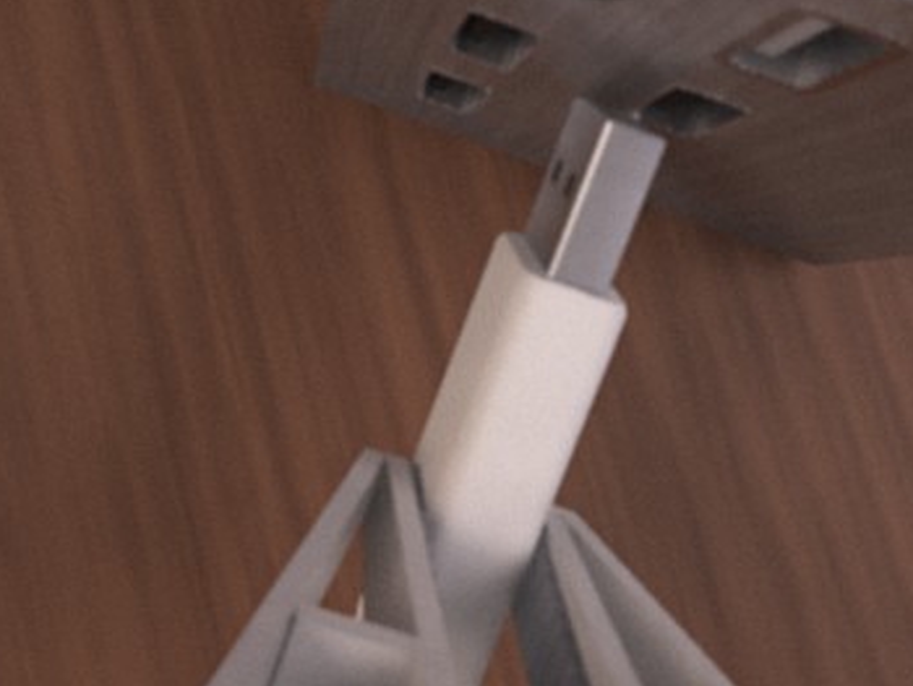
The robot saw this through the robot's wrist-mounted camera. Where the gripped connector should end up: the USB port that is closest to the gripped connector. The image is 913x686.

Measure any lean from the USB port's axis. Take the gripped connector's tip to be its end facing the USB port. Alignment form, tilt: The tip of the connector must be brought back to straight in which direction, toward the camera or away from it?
The tip must be brought back 17° away from the camera.

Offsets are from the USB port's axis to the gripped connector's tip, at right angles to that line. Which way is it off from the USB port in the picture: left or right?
Left

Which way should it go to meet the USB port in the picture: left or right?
Right

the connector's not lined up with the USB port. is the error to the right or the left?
to the left

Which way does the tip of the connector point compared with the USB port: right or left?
Right
